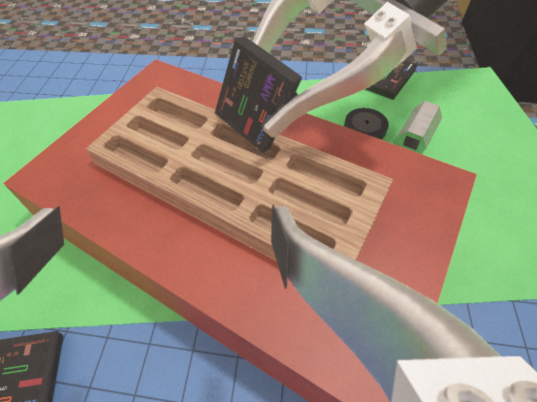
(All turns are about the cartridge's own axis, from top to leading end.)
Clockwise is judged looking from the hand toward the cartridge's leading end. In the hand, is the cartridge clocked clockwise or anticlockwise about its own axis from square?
anticlockwise
